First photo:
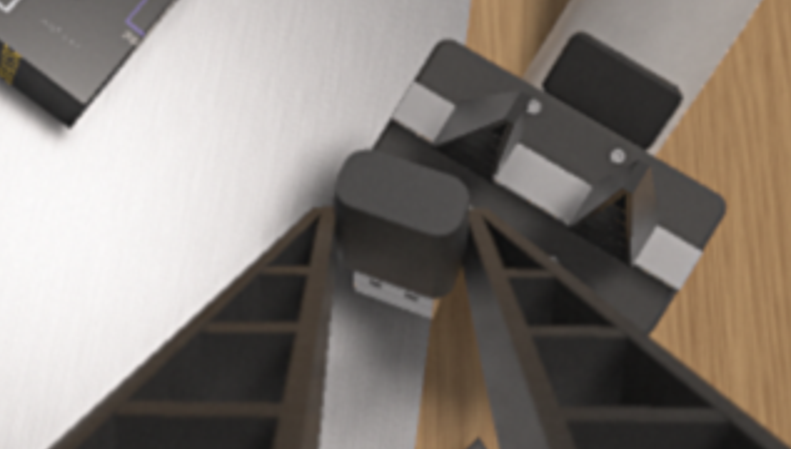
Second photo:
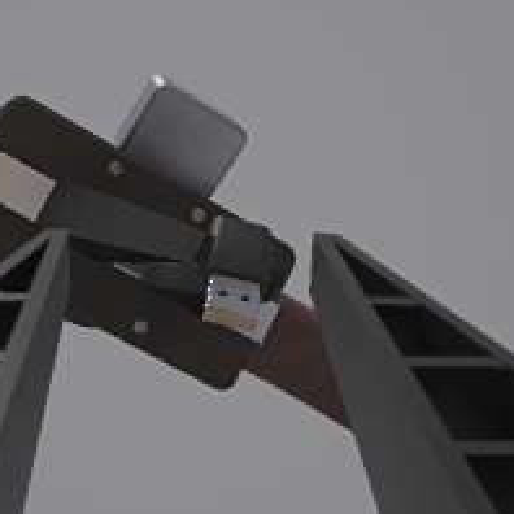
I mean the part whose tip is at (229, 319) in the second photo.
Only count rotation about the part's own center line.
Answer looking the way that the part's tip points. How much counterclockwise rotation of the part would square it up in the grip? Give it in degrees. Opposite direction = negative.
21.2

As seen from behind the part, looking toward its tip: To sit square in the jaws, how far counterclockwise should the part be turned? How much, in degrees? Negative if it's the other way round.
21.2

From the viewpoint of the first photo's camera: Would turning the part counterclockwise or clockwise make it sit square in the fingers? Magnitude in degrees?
21.2° counterclockwise
